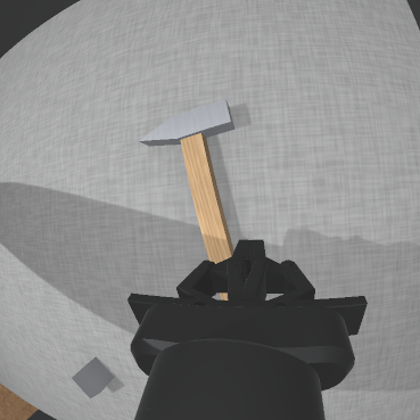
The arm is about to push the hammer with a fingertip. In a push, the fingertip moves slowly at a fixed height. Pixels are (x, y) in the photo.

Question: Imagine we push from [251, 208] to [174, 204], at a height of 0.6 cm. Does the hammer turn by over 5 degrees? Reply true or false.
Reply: true
